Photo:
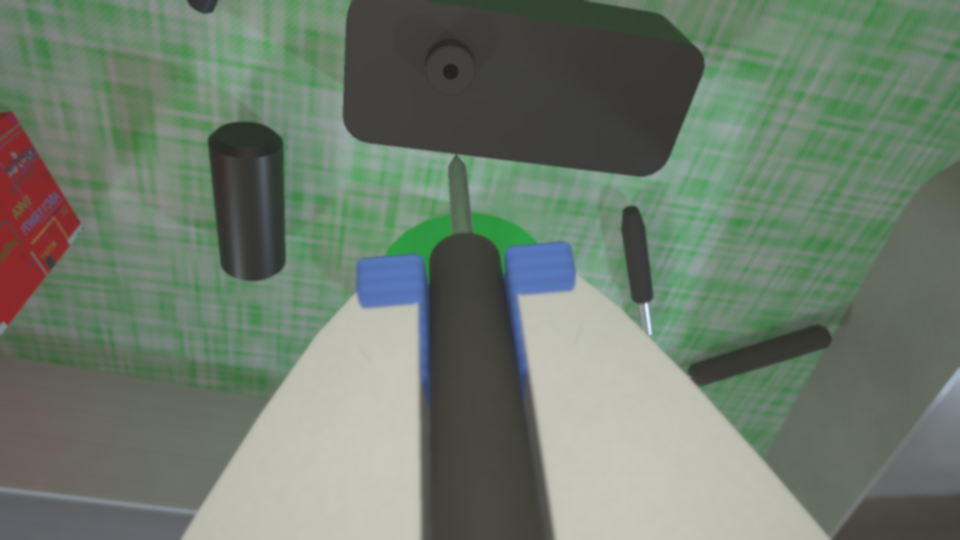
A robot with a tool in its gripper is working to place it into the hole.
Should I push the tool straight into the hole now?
Yes. It's lined up and straight, so slide it straight in.
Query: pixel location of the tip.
[456, 155]
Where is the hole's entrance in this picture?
[450, 71]
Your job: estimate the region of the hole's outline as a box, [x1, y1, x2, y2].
[442, 63, 458, 79]
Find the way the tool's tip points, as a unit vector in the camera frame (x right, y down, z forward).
[-0.07, -0.62, 0.78]
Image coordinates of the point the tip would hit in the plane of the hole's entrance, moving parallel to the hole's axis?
[449, 71]
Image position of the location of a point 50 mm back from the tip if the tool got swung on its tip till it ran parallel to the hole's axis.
[473, 386]
